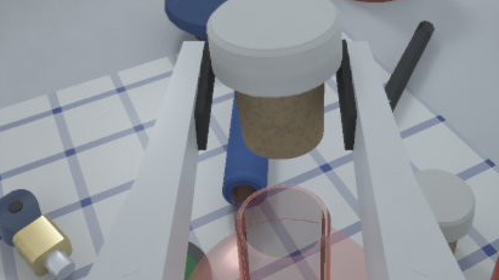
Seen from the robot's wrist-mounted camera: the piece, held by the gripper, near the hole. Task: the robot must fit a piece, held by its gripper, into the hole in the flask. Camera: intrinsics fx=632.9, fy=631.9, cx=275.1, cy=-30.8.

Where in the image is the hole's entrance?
[283, 220]
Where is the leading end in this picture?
[283, 131]
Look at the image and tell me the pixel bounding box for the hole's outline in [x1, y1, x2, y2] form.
[241, 187, 325, 257]
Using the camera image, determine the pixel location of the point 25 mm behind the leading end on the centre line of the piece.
[274, 30]
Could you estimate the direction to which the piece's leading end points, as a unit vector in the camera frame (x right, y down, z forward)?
[0.07, 0.90, 0.42]
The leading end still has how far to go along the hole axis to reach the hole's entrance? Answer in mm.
26 mm
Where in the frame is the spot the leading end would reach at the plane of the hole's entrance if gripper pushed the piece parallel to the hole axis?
[286, 213]
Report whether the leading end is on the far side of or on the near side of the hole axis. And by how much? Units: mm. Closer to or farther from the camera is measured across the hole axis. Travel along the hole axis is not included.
far side, 2 mm
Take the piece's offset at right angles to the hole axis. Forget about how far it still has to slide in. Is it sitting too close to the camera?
No
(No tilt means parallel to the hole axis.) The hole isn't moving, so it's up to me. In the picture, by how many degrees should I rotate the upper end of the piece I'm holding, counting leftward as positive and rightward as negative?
-2°
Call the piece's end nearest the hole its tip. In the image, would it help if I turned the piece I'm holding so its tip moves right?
No
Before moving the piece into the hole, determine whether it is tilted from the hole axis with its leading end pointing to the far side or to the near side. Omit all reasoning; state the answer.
near side
